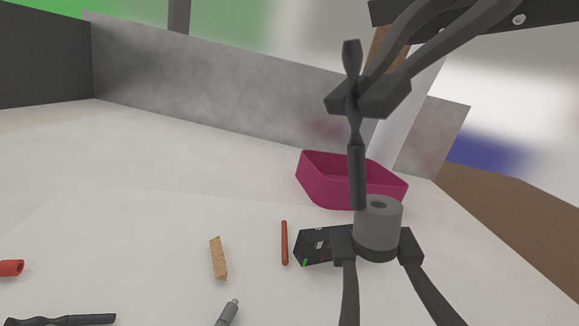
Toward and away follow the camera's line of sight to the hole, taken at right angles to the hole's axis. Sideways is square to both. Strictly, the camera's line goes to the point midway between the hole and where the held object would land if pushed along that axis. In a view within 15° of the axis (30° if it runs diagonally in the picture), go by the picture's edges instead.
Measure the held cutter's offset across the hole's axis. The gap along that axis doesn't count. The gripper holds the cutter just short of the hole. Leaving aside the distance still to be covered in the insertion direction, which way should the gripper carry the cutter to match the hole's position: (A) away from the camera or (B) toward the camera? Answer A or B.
A
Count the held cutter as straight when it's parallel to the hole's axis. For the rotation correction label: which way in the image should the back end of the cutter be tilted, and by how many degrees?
Right, 5°
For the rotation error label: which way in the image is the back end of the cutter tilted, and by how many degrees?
Left, 5°
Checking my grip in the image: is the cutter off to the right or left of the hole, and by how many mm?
Left, 7.7 mm
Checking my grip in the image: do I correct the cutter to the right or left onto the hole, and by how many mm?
Right, 7.7 mm
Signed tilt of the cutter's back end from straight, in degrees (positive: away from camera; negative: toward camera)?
-8°
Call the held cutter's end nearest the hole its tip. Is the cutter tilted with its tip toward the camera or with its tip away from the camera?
It's tilted 8° with its tip away from the camera.
